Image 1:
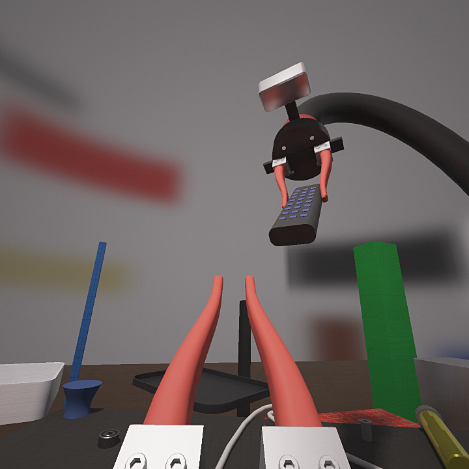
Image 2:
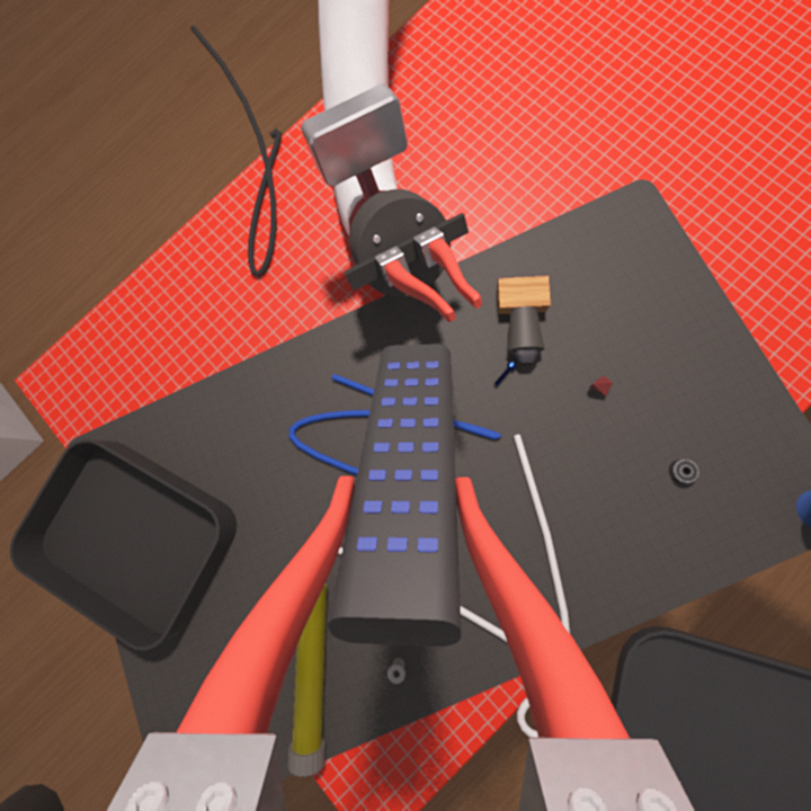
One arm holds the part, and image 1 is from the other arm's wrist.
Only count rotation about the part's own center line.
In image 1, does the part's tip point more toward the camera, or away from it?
Toward

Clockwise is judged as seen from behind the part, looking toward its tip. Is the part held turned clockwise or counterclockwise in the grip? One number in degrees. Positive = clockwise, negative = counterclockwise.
-4.6

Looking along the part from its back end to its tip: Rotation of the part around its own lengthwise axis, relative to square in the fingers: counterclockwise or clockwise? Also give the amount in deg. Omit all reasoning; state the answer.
Counterclockwise, 4.6°
